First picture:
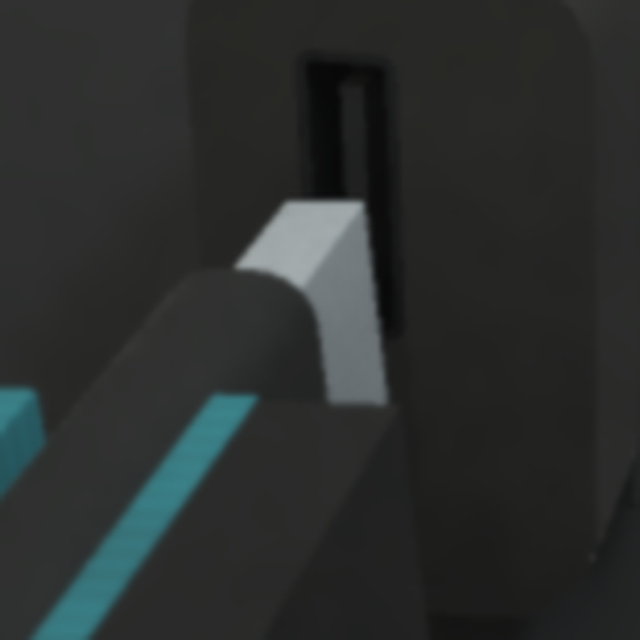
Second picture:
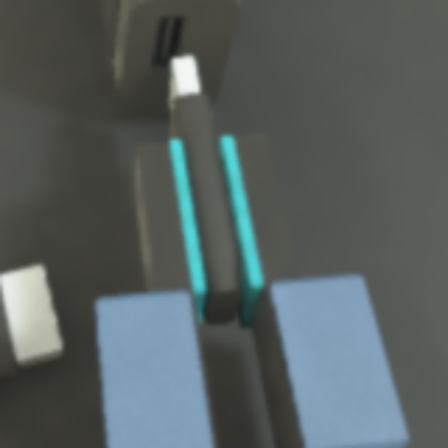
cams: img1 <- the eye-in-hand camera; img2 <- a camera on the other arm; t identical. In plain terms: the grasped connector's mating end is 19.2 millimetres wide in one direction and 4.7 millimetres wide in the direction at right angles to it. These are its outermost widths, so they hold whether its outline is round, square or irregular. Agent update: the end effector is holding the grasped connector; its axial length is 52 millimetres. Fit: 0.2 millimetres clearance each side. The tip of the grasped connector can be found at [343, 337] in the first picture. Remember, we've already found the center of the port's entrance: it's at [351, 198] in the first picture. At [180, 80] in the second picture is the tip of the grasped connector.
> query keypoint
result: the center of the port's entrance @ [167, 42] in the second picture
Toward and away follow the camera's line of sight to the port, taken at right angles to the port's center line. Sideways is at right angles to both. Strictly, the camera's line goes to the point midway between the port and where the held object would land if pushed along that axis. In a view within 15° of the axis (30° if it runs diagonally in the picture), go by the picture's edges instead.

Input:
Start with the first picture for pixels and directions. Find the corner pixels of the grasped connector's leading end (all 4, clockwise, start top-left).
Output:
[287, 198], [364, 200], [396, 469], [323, 467]

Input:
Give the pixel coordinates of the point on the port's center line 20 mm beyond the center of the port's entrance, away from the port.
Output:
[200, 399]

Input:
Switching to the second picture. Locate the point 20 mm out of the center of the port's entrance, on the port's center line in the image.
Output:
[180, 116]

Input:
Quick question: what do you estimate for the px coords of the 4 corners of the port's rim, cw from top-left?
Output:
[161, 17], [183, 16], [173, 64], [153, 65]

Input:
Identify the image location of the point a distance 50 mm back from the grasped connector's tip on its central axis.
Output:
[220, 297]

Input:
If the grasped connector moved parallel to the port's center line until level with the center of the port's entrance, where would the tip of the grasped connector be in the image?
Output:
[176, 52]

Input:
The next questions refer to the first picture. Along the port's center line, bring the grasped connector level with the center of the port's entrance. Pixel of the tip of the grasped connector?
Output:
[392, 263]

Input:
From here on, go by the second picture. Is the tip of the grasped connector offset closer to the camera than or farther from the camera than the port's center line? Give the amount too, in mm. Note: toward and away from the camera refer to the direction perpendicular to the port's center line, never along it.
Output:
Farther, 5.1 mm

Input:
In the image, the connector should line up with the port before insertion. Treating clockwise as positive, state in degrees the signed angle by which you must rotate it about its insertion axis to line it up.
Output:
+4°

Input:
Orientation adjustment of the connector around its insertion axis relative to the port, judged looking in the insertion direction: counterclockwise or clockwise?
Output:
clockwise

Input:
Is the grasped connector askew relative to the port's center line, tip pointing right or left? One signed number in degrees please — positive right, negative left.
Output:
0

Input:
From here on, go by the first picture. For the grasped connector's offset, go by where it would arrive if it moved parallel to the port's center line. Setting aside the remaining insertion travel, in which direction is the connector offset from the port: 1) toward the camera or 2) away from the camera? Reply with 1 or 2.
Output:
2

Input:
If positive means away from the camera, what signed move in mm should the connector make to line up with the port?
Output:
-2.6 mm
